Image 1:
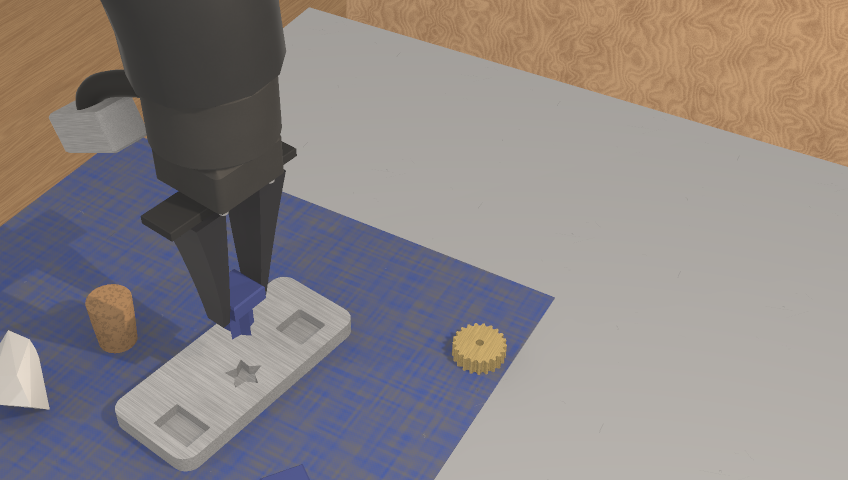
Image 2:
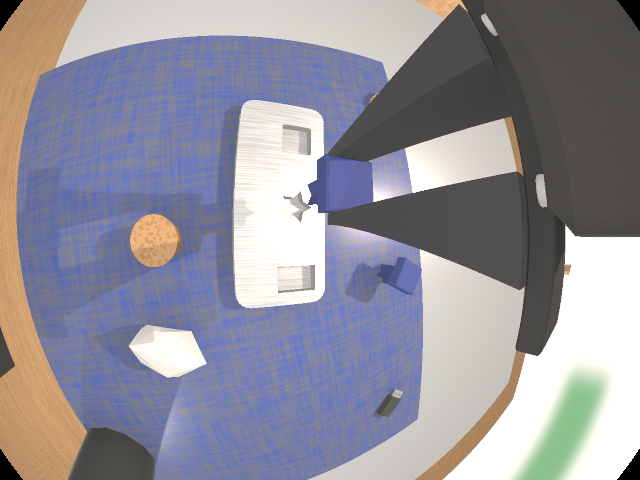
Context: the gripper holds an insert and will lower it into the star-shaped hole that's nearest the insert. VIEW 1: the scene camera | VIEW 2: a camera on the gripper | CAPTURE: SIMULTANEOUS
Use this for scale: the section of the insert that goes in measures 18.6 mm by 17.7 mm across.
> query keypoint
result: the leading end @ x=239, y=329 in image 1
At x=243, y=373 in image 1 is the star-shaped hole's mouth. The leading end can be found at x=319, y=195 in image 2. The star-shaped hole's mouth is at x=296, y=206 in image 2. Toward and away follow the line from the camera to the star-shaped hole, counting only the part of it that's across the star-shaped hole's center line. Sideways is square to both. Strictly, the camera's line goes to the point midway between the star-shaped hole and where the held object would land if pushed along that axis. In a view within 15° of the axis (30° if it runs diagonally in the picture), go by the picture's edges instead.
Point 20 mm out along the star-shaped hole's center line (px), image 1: x=241, y=351
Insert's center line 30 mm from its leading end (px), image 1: x=234, y=293
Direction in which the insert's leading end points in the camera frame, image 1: [-0.01, 0.74, 0.67]
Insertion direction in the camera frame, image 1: [-0.02, 0.74, 0.67]
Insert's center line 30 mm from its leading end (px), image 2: x=347, y=185
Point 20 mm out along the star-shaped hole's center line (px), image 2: x=306, y=202
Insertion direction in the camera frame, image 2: [-0.43, 0.00, 0.90]
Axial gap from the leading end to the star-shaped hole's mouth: 38.9 mm
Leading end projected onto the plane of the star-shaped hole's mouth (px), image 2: x=296, y=204
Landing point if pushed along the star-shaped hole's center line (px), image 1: x=245, y=372
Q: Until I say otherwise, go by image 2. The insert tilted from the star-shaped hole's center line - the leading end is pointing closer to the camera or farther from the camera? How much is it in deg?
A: Farther, 1°
